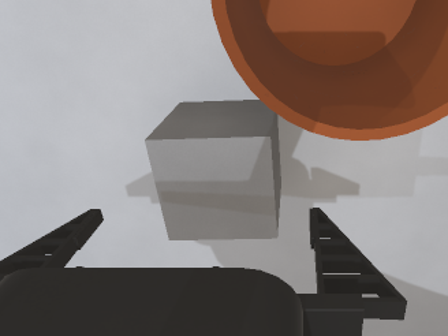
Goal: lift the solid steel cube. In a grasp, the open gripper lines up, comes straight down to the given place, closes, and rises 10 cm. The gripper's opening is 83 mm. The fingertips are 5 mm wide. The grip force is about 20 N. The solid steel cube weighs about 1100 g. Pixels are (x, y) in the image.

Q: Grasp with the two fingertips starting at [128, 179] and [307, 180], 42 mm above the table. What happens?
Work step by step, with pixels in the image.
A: Way in: clear.
The fingers overlap it by 10 mm from their tips.
Width at the pads: 51 mm
Once gripped, the pads press on it head-on.
Weight: about 1100 g
Center of mass: [225, 166], 1 mm horizontally from the middle of where it's gripped
The pads can hold that.
Answer: It's held firmly, and lifts cleanly.
